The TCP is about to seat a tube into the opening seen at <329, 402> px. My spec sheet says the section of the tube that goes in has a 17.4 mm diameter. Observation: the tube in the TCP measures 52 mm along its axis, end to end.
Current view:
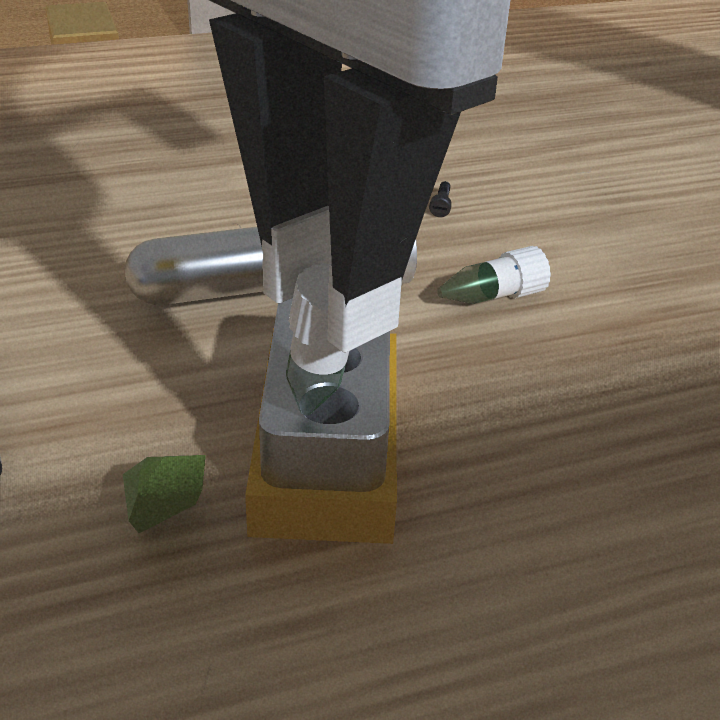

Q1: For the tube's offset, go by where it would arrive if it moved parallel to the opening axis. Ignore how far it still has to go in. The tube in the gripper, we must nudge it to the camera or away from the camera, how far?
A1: Away from the camera, 6.6 mm.

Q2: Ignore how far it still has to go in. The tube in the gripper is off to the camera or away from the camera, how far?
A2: To the camera, 6.6 mm.

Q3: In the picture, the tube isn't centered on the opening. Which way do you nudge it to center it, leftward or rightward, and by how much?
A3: Rightward, 7.5 mm

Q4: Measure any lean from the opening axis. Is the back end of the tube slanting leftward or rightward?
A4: It slants rightward.

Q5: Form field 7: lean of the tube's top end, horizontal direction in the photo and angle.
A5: Right, 9°

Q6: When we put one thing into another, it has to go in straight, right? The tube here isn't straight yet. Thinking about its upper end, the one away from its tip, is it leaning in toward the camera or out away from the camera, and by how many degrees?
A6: In toward the camera, 6 degrees.

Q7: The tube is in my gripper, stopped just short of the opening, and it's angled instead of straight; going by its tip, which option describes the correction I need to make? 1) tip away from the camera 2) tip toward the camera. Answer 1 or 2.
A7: 2
